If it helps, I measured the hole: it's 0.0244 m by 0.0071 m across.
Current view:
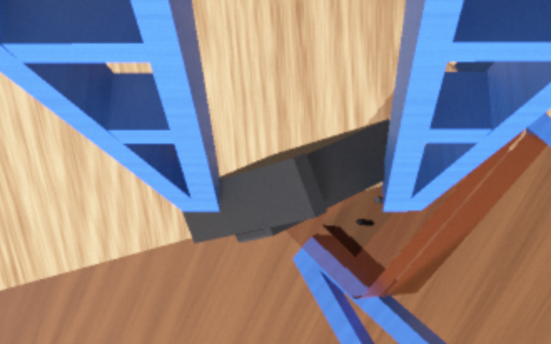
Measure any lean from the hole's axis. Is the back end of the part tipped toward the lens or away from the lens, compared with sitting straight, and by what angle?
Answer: Away from the lens, 19°
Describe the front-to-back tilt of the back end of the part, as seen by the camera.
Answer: Leaning away from the camera
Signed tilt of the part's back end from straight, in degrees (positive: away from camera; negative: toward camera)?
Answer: +19°
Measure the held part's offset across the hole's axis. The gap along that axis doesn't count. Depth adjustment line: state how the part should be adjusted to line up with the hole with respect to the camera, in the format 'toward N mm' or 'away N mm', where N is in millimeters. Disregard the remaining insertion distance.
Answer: toward 4.7 mm
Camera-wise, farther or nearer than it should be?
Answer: Farther
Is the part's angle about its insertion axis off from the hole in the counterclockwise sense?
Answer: No.
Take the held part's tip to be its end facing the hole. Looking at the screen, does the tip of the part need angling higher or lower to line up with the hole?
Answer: Lower
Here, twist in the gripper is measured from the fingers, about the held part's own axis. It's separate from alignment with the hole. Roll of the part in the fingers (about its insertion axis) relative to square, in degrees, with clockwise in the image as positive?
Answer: -29°
